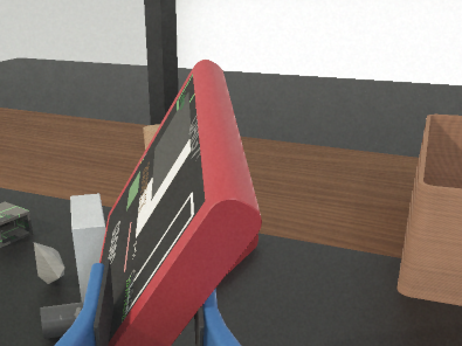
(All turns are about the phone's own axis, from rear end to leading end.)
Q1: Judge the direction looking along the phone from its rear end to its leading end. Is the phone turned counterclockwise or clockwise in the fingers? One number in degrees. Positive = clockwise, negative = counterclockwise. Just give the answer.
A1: 30

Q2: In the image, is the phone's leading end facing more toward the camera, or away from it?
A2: Away

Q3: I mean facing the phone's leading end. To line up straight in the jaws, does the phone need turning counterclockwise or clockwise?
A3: Clockwise

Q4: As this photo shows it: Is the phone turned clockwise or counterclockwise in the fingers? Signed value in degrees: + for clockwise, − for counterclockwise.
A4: 30
